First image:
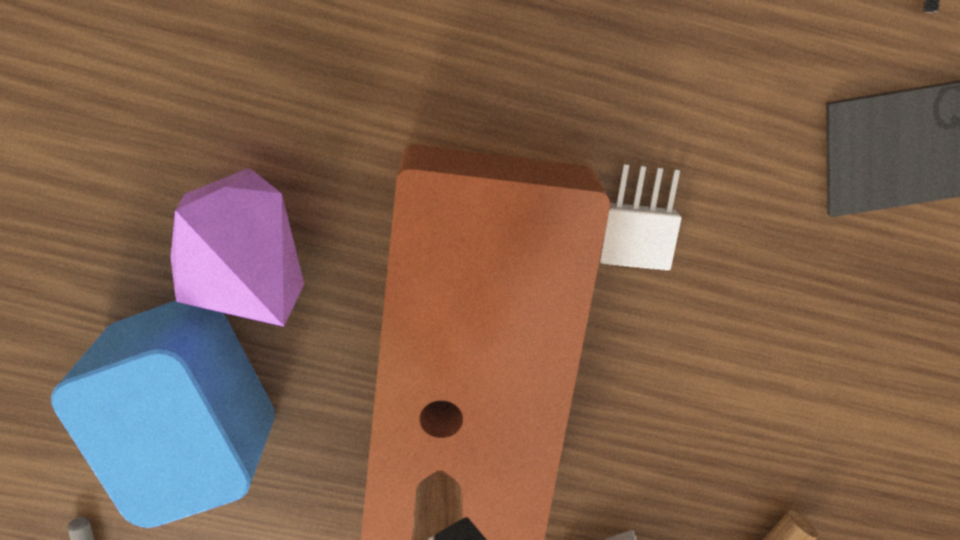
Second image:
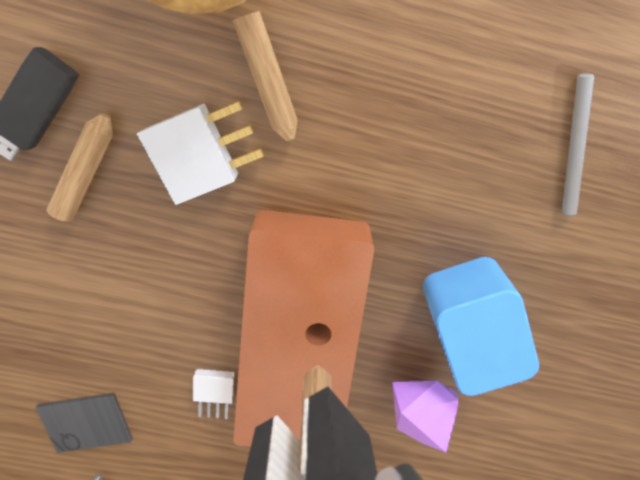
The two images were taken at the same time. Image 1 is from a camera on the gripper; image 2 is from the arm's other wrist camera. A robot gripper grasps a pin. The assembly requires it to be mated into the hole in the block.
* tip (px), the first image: [439, 477]
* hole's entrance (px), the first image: [441, 419]
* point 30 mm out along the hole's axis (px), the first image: [437, 512]
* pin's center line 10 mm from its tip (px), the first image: [438, 511]
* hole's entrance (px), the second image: [318, 334]
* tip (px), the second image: [317, 369]
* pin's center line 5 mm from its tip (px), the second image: [317, 379]
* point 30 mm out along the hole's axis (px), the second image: [317, 391]
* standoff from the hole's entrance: 19.7 mm
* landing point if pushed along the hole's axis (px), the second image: [318, 334]
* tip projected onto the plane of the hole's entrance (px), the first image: [441, 419]

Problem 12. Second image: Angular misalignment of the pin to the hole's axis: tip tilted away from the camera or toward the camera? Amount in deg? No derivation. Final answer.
0°

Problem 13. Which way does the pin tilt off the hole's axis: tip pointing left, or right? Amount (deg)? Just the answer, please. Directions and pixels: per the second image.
0°
